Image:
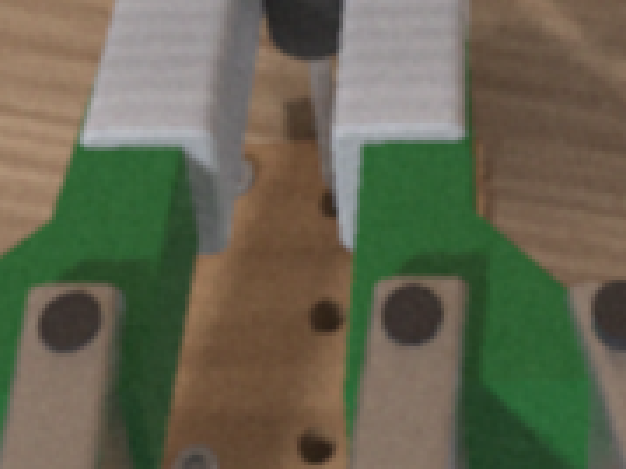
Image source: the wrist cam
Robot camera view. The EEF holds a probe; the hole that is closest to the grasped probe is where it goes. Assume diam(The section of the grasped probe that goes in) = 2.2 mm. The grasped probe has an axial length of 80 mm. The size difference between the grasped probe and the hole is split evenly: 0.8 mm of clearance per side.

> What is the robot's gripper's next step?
It's lined up and straight, so slide it straight in.
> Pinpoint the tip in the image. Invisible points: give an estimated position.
[335, 193]
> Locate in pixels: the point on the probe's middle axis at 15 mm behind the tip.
[325, 108]
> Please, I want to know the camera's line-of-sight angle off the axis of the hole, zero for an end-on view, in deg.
34°
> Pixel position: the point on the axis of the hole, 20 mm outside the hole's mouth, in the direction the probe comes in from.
[322, 89]
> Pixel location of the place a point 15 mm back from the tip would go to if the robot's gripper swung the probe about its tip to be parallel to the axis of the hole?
[325, 108]
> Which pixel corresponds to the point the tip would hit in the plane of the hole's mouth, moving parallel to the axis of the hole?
[336, 205]
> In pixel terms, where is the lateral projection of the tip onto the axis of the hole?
[334, 191]
